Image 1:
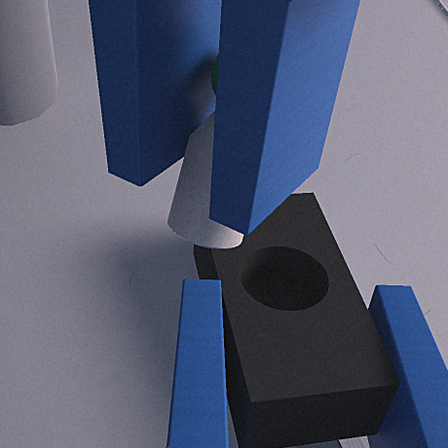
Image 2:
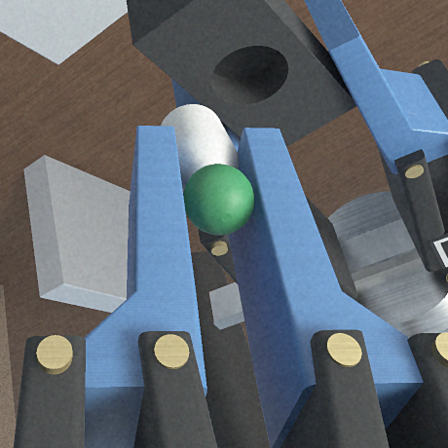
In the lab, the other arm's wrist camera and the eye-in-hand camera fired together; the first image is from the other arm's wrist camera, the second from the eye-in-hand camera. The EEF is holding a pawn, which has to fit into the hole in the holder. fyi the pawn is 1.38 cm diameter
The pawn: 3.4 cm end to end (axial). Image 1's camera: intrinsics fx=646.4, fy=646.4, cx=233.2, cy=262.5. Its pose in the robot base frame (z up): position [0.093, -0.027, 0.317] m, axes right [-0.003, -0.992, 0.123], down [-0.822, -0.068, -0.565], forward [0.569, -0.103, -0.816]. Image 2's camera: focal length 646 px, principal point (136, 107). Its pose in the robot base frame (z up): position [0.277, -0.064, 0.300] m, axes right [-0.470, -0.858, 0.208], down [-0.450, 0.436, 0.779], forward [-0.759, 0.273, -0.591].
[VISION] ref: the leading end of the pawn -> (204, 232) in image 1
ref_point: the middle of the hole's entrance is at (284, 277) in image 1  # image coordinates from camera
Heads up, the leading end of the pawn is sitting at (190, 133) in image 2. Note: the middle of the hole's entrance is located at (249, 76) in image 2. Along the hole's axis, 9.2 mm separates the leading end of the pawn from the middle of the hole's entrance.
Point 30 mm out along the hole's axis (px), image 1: (313, 144)
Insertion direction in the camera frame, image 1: [-0.10, 0.71, 0.70]
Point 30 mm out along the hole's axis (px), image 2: (285, 182)
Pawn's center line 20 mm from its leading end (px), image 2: (209, 177)
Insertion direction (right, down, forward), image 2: [-0.09, -0.69, 0.72]
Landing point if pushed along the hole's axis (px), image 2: (183, 103)
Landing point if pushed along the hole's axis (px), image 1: (201, 268)
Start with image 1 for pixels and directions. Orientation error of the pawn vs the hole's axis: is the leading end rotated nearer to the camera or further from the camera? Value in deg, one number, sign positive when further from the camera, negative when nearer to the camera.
-20
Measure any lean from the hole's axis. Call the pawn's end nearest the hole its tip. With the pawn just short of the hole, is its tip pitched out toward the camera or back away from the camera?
Out toward the camera
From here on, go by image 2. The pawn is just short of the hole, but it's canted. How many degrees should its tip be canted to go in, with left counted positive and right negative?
-7°
